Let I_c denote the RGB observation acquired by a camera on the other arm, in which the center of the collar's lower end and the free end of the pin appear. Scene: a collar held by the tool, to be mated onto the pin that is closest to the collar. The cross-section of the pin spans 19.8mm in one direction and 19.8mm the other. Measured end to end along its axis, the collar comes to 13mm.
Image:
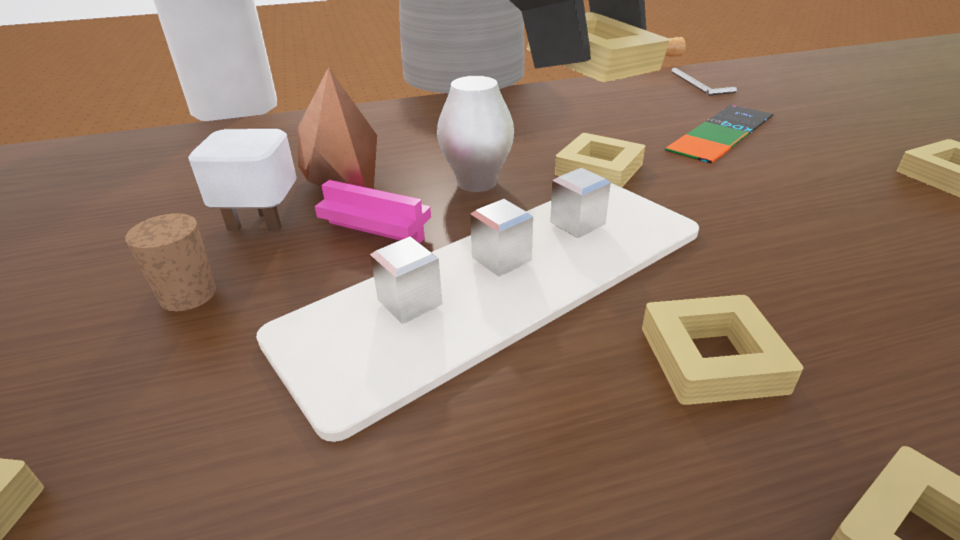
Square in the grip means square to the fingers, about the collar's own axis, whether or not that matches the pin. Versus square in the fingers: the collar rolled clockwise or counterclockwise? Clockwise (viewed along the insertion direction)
clockwise

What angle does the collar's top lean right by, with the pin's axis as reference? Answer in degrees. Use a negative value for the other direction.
9

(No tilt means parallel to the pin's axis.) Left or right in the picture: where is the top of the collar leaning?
Right

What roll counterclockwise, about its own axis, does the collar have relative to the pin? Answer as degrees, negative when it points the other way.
5

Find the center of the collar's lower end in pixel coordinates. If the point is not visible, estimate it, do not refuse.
[593, 59]

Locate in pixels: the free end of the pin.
[581, 177]

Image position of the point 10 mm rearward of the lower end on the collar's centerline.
[599, 35]

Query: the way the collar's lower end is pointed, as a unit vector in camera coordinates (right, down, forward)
[-0.13, 0.79, 0.60]

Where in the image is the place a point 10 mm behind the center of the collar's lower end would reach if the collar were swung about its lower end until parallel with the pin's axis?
[596, 35]

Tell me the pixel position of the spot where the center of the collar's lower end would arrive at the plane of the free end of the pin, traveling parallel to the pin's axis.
[583, 176]
